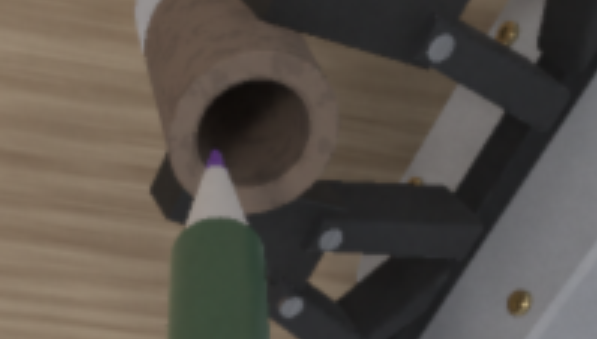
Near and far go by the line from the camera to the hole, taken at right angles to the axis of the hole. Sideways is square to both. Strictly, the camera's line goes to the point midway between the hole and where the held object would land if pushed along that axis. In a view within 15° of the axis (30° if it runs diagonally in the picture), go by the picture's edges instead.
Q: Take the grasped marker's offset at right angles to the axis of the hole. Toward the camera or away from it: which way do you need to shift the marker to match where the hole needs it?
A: Away
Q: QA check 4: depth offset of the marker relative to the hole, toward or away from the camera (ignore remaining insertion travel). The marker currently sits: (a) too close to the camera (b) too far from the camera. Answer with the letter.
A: a
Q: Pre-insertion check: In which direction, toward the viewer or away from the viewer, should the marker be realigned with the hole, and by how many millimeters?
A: Away from the viewer, 5.5 mm
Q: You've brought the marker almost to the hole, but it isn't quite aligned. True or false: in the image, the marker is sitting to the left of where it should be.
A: True
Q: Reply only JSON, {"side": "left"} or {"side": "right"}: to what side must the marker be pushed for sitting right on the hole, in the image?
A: {"side": "right"}
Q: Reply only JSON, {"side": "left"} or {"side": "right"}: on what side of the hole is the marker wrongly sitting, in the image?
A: {"side": "left"}
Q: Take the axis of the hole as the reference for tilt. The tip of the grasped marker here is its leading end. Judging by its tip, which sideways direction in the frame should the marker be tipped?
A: Left
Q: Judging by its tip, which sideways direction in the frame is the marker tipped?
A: Right
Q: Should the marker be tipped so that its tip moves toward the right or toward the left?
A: Its tip should move toward the left.
